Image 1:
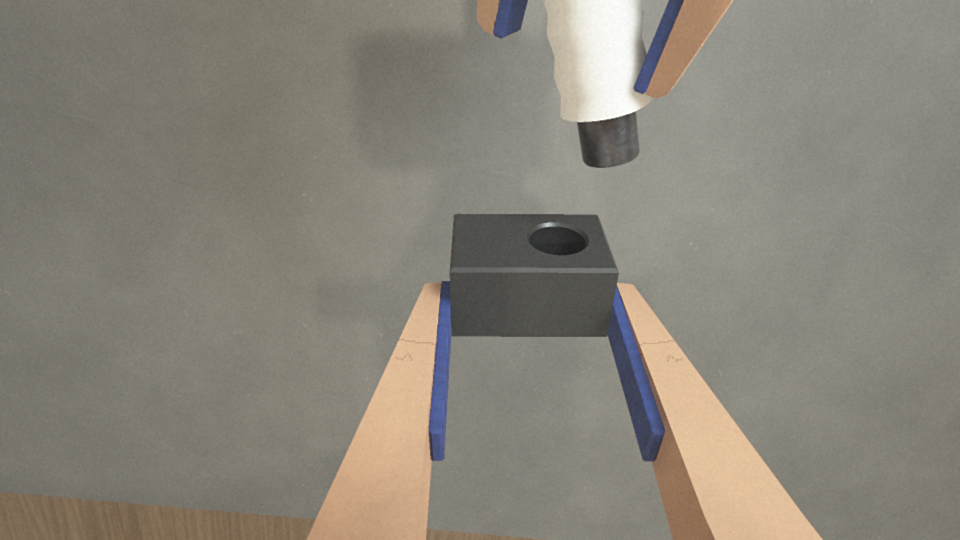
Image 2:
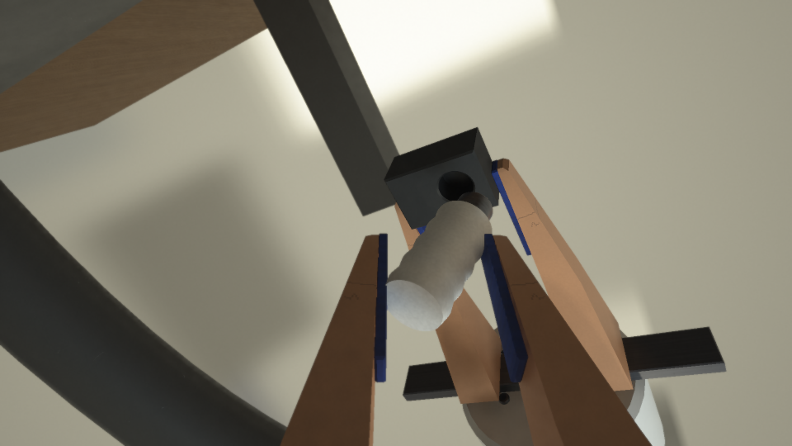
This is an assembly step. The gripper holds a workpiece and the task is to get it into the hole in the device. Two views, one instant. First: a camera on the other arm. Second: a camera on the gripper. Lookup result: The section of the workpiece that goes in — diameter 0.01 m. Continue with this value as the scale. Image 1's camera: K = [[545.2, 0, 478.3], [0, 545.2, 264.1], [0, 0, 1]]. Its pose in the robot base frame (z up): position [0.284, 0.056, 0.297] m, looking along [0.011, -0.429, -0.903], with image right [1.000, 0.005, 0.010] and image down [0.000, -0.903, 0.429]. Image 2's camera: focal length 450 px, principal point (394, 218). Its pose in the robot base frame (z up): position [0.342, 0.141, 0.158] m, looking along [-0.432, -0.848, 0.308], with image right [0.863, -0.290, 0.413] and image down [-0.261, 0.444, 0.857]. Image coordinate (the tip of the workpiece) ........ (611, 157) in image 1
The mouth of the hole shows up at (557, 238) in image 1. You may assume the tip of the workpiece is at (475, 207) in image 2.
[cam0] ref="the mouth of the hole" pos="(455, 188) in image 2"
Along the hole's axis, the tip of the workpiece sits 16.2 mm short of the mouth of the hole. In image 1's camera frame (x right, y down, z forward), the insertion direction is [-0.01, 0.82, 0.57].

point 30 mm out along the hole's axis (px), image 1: (574, 80)
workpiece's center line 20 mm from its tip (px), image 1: (596, 40)
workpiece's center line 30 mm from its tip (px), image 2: (429, 278)
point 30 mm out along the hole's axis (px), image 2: (442, 250)
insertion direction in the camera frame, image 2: [0.22, -0.58, 0.78]
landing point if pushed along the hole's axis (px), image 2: (479, 176)
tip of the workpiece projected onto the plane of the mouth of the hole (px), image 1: (599, 234)
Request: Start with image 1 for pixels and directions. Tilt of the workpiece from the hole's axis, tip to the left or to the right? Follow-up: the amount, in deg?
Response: right, 14.8°
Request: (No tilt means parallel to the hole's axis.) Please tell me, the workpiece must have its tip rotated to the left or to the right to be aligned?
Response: To the left.
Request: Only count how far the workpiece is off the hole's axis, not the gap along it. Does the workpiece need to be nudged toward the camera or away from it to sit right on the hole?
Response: Toward it
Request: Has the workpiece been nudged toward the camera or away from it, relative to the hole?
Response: Away from it
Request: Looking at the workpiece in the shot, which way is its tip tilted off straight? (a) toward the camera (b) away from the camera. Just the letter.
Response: a
